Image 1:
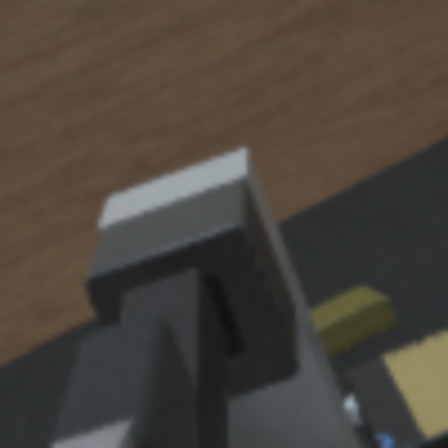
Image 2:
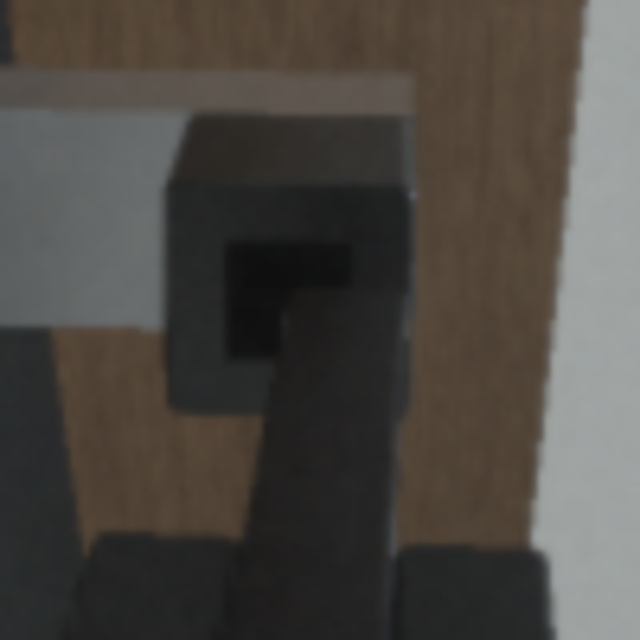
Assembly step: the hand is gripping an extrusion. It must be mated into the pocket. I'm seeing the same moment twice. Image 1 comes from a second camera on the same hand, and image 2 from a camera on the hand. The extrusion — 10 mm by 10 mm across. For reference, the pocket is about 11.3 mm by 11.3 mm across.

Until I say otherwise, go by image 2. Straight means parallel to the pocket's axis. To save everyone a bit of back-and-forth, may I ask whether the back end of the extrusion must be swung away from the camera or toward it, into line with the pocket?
Toward
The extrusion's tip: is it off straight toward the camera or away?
Toward, by 2°.
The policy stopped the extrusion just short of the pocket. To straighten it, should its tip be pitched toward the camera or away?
Its tip should be pitched away from the camera.
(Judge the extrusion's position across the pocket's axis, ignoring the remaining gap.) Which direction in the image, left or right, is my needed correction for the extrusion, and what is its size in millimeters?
Left, 5 mm
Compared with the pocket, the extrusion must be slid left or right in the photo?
Left
